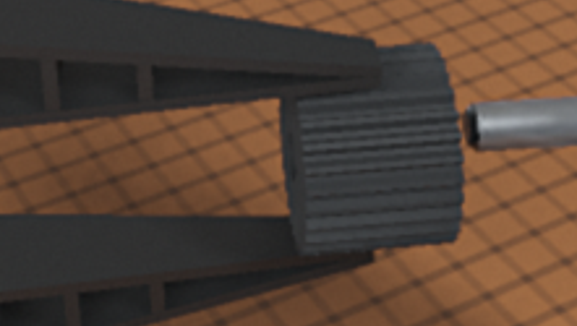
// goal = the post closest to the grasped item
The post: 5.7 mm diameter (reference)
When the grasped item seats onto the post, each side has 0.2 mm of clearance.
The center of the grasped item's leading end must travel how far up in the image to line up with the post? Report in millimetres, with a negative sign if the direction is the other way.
+1
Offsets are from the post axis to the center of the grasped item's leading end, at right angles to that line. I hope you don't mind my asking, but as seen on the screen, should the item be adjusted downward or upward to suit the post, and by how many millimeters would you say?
Upward, 1 mm
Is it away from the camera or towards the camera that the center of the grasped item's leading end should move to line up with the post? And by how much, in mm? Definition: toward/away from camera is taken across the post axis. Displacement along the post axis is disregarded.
0 mm
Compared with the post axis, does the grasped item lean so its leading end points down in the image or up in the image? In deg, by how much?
1 degree up
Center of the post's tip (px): [465, 128]
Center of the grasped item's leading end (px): [440, 141]
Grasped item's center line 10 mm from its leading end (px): [354, 148]
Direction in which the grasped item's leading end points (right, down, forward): [1.00, -0.07, 0.05]
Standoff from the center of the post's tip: 3 mm
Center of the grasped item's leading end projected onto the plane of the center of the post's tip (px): [466, 140]
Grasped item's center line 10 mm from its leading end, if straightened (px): [354, 147]
